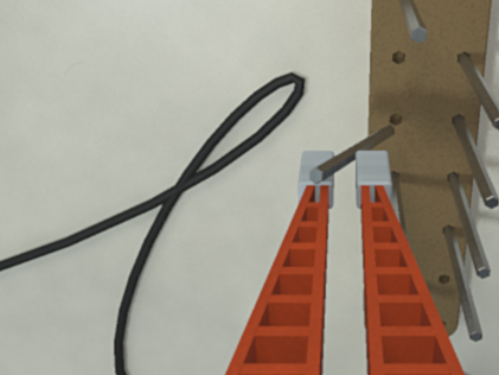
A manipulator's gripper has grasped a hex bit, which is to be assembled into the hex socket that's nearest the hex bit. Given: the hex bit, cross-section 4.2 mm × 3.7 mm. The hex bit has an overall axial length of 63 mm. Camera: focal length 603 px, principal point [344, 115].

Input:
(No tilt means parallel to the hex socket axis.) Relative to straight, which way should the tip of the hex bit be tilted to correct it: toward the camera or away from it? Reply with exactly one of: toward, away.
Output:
toward
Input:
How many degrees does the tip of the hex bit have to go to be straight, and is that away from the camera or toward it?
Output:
16°, toward the camera
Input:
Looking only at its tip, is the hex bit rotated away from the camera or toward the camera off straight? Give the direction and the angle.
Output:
Away from the camera, 16°
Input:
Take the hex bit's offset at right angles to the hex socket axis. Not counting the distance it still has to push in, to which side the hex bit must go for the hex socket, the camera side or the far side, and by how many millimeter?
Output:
To the far side, 2.0 mm.
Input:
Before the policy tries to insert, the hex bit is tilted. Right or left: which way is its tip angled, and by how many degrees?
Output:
Right, 18 degrees
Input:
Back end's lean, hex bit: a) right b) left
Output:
b
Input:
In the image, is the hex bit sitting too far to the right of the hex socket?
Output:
No
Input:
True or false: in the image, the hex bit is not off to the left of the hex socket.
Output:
False
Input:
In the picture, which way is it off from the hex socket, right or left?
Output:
left
